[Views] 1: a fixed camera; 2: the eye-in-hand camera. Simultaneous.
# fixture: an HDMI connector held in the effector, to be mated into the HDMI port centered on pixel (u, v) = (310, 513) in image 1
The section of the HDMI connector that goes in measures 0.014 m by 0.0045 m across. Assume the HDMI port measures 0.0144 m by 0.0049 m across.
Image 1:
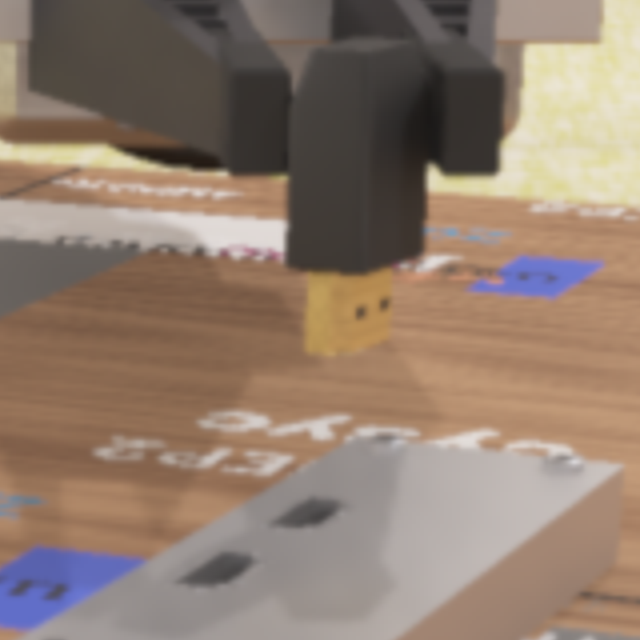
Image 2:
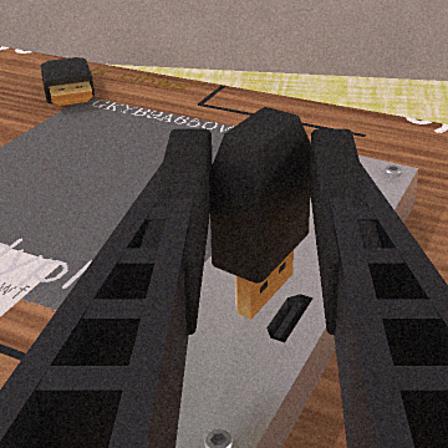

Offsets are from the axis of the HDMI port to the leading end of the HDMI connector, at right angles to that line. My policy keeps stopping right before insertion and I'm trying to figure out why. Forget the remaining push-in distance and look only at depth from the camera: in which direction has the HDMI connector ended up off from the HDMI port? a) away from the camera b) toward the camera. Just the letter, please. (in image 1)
a
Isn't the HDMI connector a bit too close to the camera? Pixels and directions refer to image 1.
No
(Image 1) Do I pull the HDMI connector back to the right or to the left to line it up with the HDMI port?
left
